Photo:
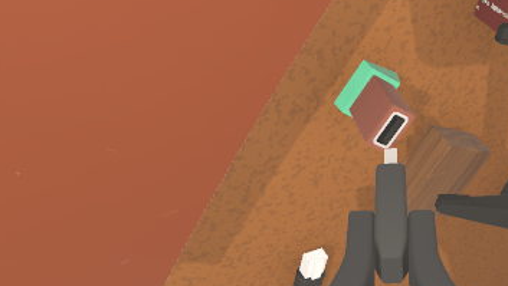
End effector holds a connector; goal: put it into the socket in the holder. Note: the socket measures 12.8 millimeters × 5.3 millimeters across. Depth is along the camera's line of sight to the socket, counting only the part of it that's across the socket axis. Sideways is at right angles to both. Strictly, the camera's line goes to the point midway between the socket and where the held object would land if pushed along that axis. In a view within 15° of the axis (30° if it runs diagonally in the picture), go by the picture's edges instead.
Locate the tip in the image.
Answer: (391,162)
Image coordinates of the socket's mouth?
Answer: (390,130)
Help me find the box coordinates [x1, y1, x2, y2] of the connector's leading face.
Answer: [384, 147, 397, 175]
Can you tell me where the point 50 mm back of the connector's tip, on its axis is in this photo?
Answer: (391,267)
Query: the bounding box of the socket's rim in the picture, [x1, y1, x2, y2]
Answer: [375, 113, 406, 146]
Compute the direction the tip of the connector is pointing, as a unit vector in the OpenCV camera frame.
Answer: [0.00, -0.54, 0.84]
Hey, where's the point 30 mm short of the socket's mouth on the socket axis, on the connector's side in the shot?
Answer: (419,177)
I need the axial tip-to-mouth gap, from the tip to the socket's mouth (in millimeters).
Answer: 12 mm
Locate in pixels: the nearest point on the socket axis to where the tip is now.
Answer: (401,148)
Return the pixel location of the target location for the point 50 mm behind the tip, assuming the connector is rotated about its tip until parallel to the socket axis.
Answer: (445,259)
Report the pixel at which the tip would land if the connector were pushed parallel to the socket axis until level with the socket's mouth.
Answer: (380,143)
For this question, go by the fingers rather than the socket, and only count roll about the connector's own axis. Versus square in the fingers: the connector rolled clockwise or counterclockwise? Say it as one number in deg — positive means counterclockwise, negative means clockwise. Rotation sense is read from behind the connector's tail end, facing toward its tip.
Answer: 1
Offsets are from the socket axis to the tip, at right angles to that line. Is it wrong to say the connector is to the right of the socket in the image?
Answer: Yes
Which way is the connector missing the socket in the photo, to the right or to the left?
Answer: It's missing it to the left.
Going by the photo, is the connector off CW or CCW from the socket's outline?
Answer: It's off 38° CCW.
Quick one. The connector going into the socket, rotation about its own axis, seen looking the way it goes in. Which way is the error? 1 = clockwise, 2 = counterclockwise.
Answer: 2
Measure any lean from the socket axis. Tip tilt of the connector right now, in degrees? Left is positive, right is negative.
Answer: -16°
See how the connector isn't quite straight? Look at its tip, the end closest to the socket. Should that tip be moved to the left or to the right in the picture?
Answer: Left
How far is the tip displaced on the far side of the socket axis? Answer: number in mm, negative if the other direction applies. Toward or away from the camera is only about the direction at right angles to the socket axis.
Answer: 3
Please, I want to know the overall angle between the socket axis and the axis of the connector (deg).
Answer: 18 degrees
